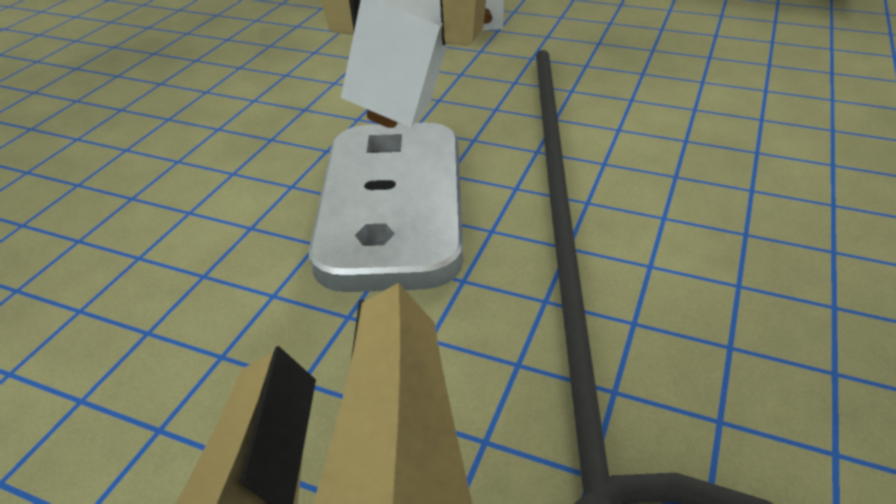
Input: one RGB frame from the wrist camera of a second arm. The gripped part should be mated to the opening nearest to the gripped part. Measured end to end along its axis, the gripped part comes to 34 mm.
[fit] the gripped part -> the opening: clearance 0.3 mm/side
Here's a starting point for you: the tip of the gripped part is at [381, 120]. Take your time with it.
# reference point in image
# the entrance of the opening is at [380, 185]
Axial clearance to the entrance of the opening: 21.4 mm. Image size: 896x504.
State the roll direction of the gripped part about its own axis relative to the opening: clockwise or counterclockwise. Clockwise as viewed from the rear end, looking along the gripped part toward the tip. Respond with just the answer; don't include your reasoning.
Clockwise
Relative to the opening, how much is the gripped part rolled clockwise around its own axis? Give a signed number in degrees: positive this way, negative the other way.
18.7
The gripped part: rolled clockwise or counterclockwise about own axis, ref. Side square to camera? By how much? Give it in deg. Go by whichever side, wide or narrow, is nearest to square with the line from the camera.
Clockwise, 14.9 degrees
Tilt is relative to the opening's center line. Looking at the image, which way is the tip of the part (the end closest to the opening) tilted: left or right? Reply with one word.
left
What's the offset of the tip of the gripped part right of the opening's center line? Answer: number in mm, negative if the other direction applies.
2
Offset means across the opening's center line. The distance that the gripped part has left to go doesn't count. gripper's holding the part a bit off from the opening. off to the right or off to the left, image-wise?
to the right
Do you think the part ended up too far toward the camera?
Yes
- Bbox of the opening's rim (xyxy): [364, 179, 395, 190]
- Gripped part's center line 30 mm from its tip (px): [407, 16]
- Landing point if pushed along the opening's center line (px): [388, 185]
